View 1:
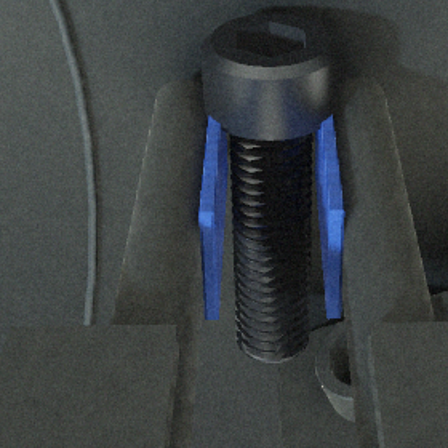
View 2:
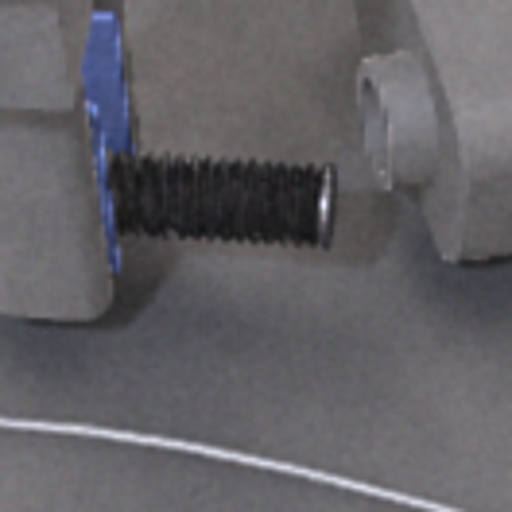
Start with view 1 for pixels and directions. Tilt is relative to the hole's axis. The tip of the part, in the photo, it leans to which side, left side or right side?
left

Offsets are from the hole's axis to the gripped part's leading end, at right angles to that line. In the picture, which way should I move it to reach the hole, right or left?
right

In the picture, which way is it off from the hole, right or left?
left

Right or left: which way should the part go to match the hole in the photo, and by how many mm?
Right, 16.0 mm
